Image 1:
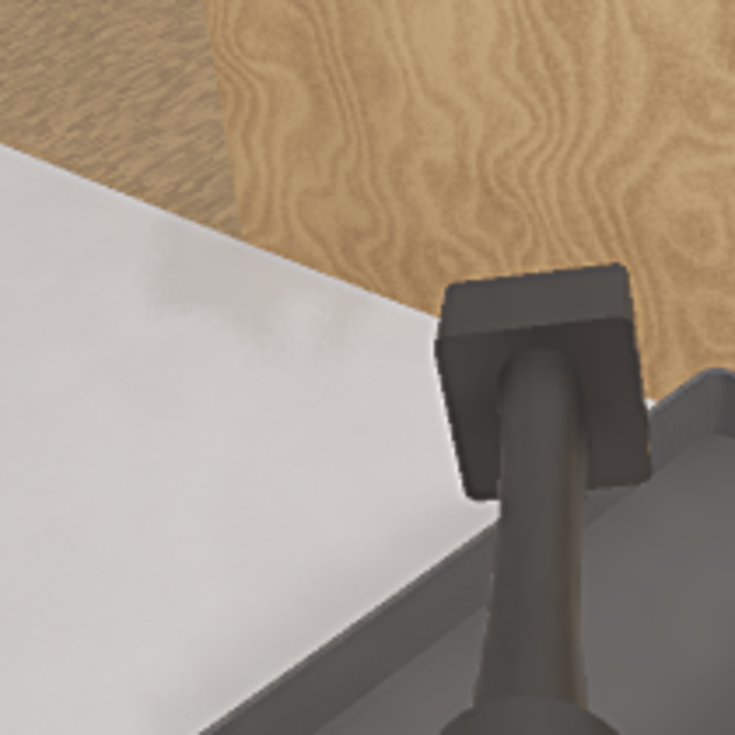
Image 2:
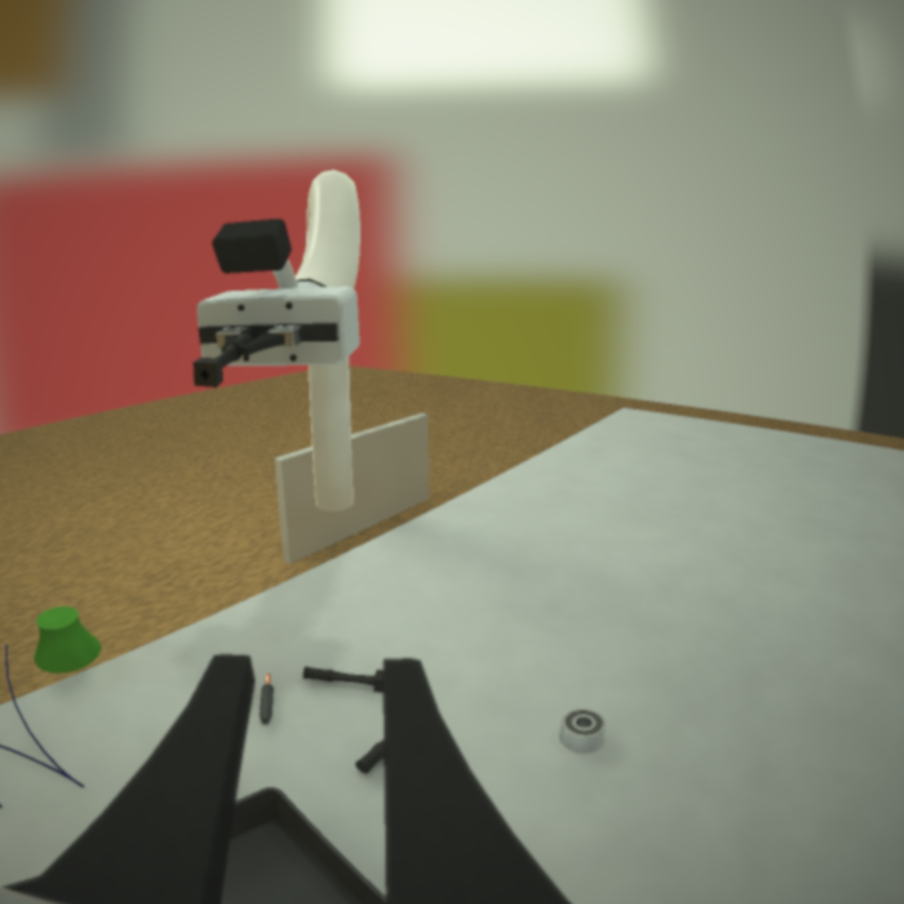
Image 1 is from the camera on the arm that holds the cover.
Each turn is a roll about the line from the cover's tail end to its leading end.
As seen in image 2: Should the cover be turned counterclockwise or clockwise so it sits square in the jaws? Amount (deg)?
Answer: Counterclockwise, 6 deg
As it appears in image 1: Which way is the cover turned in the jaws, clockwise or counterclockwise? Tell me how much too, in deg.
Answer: Counterclockwise, 6 deg
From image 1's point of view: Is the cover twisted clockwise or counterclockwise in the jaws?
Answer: Counterclockwise
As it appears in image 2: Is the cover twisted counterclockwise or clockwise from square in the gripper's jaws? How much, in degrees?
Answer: Clockwise, 6 deg
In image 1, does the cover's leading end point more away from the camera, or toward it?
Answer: Away
